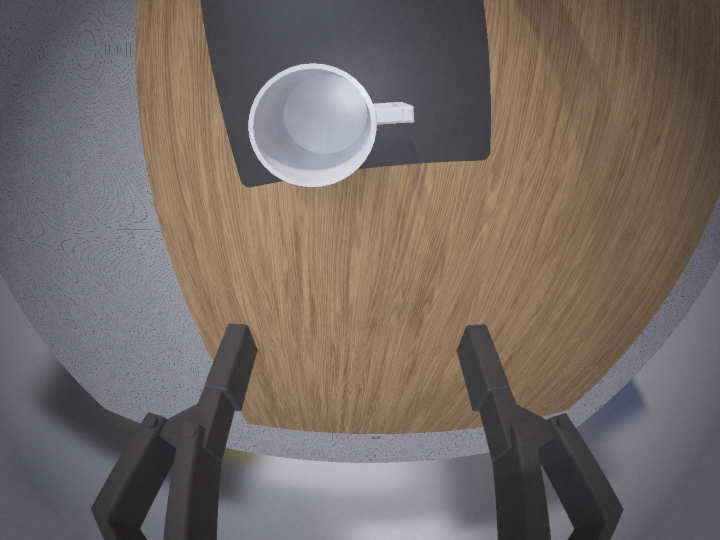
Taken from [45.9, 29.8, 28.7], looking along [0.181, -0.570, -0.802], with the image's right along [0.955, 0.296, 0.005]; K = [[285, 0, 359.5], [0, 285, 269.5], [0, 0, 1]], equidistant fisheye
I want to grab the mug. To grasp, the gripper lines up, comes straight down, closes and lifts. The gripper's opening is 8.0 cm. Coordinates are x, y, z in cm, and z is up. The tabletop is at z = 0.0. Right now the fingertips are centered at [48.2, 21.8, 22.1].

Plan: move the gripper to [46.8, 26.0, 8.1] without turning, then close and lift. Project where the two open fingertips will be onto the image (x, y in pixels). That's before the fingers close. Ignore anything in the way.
[300, 142] and [411, 142]

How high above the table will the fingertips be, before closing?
8.1 cm

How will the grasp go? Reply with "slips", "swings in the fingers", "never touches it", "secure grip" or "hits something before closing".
secure grip
